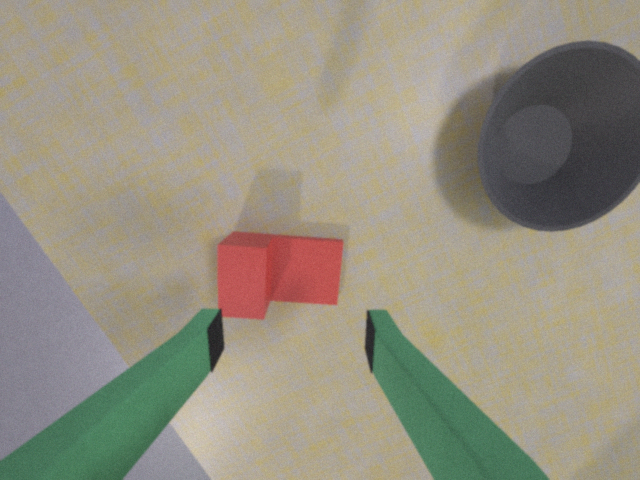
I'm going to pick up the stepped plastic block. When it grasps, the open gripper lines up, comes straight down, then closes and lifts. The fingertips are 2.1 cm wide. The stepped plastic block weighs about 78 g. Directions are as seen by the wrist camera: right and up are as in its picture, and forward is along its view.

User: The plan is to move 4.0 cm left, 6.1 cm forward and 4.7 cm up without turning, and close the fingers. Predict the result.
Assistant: It's held firmly, and lifts cleanly.

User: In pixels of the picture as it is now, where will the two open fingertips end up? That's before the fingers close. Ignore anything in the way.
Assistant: [192, 233] and [292, 234]

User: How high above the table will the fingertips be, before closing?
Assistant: 2.5 cm

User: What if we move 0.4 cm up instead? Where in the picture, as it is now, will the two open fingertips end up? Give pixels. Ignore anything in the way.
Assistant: [223, 319] and [365, 320]

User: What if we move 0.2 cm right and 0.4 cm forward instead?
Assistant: [230, 326] and [369, 327]

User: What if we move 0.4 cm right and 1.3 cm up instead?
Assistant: [232, 301] and [374, 302]

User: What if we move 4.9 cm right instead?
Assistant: [326, 328] and [468, 329]

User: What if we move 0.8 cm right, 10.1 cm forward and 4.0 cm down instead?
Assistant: [272, 341] and [356, 341]

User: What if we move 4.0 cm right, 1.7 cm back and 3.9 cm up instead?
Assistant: [305, 246] and [466, 248]

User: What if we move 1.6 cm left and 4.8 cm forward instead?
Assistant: [222, 306] and [329, 307]

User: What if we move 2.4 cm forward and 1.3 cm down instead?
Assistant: [237, 338] and [359, 339]
